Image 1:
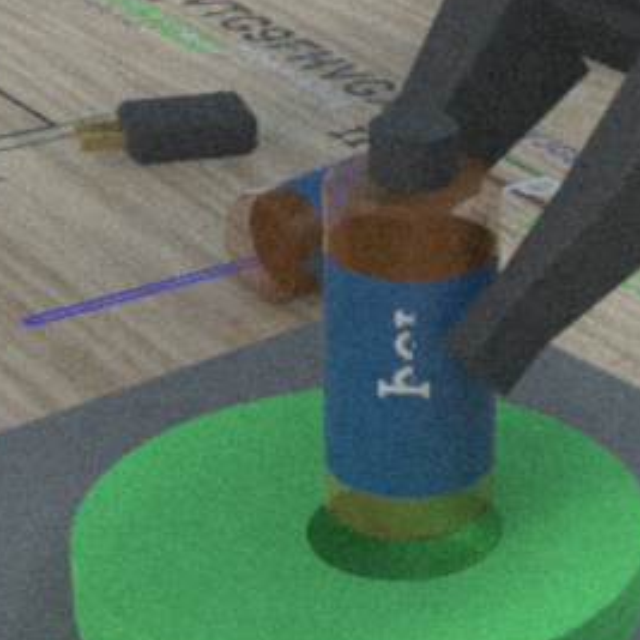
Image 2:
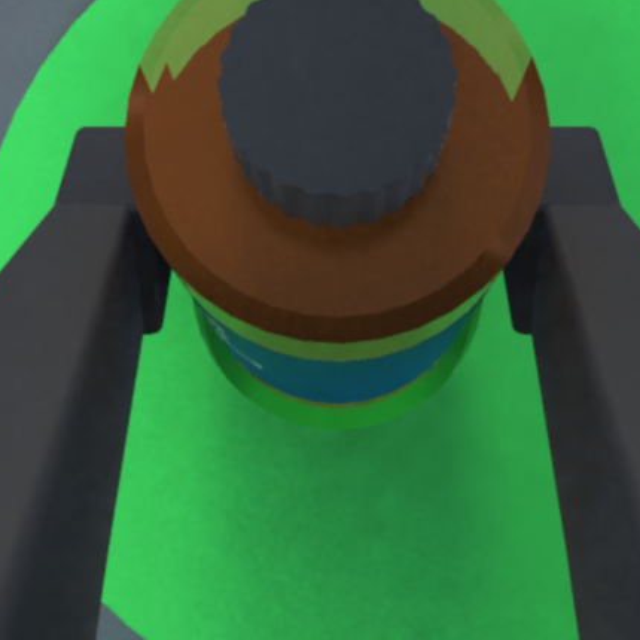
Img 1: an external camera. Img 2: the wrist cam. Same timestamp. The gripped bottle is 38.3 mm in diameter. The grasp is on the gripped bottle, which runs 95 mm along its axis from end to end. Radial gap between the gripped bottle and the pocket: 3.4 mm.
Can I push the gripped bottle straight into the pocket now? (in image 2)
Yes. It's lined up and straight, so push it straight in.
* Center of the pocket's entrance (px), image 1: (405, 528)
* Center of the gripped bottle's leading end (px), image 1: (409, 502)
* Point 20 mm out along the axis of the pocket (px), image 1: (406, 454)
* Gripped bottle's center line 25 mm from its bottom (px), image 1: (410, 407)
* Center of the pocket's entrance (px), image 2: (337, 279)
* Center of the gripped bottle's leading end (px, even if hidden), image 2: (337, 278)
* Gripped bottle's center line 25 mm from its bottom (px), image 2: (337, 246)
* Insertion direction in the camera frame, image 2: [0.00, 0.31, 0.95]
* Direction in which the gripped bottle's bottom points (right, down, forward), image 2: [0.00, 0.31, 0.95]
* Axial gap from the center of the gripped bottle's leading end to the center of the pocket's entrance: 0.0069 m
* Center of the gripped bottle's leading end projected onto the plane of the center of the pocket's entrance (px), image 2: (337, 285)
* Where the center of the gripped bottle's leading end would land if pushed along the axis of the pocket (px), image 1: (409, 527)
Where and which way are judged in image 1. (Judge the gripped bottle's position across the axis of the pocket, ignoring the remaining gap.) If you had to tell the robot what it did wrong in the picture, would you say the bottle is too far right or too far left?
I'd say it's too far right.
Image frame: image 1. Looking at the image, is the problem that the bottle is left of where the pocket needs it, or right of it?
It's right of it.
